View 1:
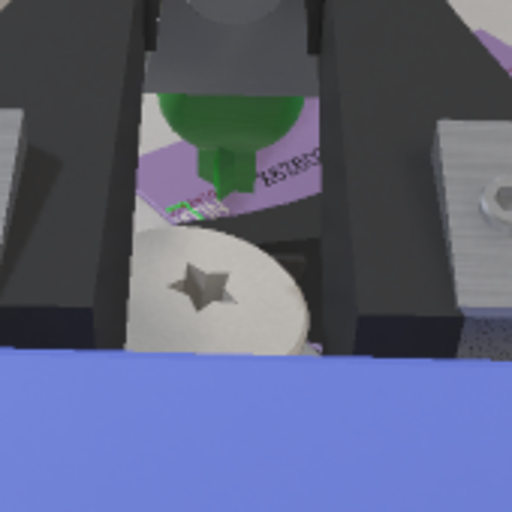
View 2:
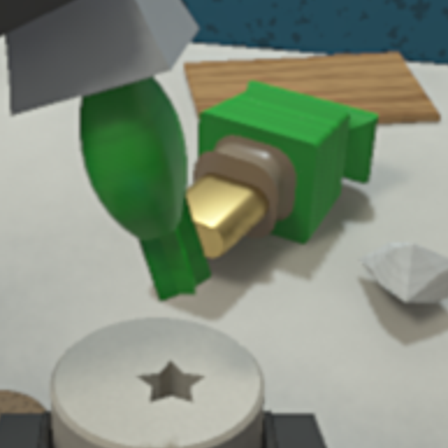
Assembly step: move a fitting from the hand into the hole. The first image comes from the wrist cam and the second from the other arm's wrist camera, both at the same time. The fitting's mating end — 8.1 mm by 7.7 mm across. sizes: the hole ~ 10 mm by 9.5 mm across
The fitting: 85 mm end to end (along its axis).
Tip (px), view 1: (228, 177)
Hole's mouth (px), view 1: (203, 287)
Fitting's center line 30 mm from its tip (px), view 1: (232, 25)
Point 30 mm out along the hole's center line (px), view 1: (242, 96)
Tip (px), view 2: (182, 288)
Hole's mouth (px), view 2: (171, 383)
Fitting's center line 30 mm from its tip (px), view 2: (107, 66)
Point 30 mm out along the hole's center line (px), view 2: (172, 195)
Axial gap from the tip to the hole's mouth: 16.7 mm
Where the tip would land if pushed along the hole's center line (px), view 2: (180, 386)
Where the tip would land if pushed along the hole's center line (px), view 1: (207, 280)
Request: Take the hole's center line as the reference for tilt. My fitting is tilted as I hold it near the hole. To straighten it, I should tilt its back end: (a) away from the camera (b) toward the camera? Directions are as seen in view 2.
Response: b
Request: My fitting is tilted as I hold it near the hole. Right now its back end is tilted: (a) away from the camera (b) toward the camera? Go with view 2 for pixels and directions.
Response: a
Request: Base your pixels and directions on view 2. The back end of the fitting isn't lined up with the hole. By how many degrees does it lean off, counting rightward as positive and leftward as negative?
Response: -18°
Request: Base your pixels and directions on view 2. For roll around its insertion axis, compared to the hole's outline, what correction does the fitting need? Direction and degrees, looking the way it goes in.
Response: Counterclockwise 9°
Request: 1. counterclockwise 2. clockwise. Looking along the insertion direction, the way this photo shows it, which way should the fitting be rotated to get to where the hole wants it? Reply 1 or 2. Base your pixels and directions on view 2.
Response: 1
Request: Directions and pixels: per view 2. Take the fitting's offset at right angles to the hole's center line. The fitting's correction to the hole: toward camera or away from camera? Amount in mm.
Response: Away from camera, 0.7 mm.
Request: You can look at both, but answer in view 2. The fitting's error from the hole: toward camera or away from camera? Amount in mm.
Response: Toward camera, 0.7 mm.
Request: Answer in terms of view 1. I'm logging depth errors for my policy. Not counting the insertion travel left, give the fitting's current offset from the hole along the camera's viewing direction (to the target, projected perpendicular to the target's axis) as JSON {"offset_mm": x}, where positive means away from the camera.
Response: {"offset_mm": 1.5}
